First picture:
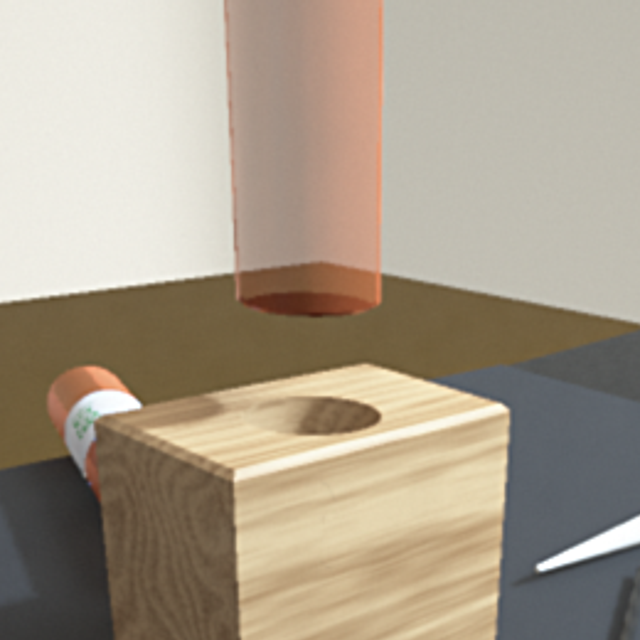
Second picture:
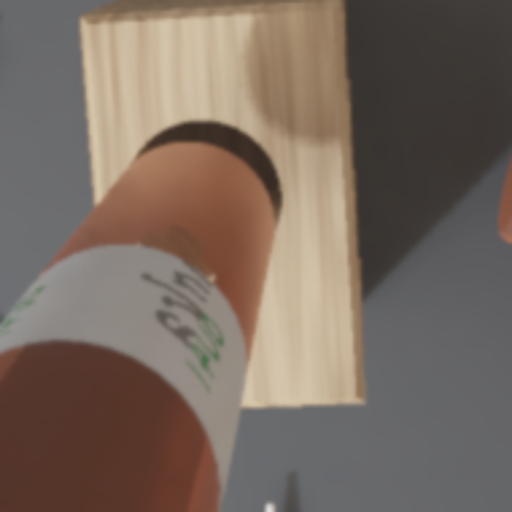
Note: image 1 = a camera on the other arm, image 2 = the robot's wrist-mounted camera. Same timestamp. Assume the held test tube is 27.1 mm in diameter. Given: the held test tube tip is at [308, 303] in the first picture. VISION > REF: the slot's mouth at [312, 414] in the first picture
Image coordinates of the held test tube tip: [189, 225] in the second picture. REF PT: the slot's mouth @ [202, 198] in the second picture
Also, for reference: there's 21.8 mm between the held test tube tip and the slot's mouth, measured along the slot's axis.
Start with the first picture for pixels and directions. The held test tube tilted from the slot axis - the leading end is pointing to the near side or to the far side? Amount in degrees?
0 degrees

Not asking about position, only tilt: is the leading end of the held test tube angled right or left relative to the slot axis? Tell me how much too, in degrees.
0 degrees
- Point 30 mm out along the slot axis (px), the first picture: [310, 259]
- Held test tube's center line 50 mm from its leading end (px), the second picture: [147, 316]
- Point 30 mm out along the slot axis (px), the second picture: [182, 239]
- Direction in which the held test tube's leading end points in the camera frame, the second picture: [0.07, -0.11, 0.99]
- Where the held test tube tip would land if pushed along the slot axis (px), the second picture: [203, 197]
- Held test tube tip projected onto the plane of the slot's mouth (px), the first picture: [310, 414]

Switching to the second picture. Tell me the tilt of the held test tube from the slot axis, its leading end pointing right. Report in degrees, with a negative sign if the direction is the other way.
0
